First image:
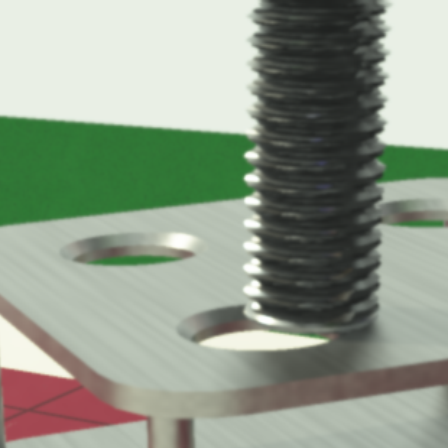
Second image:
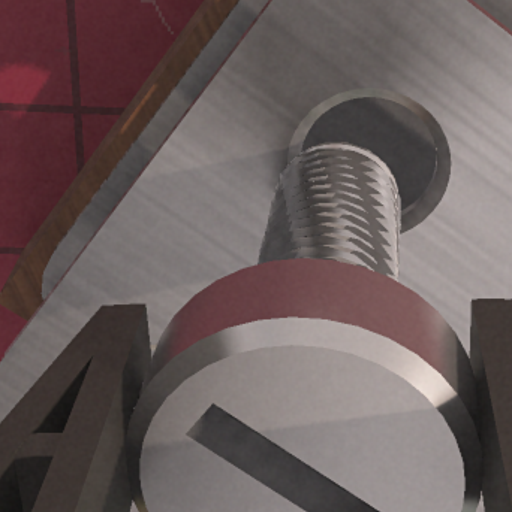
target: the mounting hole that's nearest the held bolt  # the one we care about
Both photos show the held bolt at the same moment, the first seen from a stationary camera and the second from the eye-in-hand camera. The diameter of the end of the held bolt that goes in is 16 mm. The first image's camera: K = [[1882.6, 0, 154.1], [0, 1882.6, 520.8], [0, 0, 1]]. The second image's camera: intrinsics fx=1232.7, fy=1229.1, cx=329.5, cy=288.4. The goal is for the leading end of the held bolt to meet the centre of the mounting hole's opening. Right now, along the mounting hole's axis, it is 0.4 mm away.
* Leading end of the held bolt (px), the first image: [311, 316]
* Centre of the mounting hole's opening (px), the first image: [264, 325]
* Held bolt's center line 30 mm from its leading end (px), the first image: [318, 51]
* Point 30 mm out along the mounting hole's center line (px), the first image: [259, 58]
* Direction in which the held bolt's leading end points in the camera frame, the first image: [0.01, 0.93, 0.38]
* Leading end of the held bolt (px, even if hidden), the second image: [337, 198]
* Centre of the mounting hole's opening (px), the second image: [368, 166]
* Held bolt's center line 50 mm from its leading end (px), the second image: [308, 426]
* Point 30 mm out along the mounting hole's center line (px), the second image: [372, 278]
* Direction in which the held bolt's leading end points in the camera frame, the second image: [0.06, -0.47, 0.88]
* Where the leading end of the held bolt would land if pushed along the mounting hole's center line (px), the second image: [337, 197]
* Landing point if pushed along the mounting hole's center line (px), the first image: [311, 320]

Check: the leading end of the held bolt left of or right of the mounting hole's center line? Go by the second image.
Left

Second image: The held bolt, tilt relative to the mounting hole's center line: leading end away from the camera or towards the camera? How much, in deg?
0°

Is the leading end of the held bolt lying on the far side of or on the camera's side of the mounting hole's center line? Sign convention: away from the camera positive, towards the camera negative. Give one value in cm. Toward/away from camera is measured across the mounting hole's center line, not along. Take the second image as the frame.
0.41

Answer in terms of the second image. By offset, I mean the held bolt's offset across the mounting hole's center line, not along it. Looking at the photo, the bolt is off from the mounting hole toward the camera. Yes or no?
No

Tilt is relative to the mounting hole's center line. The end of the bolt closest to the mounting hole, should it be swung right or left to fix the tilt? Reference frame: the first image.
It should be swung right.

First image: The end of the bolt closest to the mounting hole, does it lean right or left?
It leans left.
